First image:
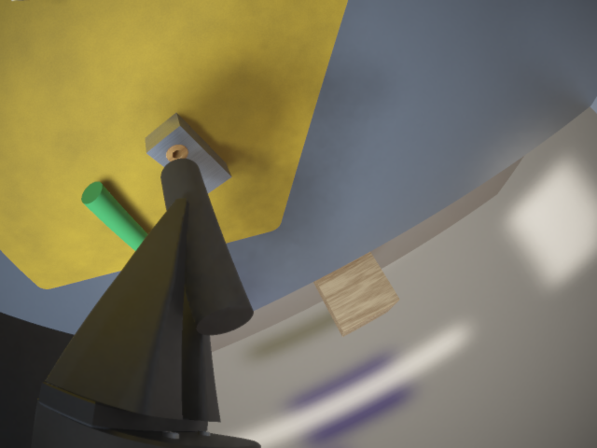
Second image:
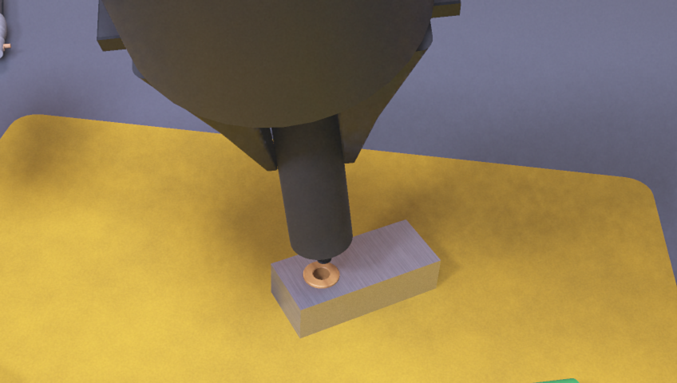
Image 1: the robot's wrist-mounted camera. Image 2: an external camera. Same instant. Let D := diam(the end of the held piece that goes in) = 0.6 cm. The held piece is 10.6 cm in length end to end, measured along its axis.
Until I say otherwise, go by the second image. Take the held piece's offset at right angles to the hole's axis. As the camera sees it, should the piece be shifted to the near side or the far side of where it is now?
the far side
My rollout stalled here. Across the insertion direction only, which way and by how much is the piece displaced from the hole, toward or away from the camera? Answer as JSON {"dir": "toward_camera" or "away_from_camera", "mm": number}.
{"dir": "toward_camera", "mm": 1.2}
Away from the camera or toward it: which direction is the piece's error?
Toward the camera.
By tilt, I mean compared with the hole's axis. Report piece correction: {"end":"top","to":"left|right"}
{"end":"top","to":"right"}
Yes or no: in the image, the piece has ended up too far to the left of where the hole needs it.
No
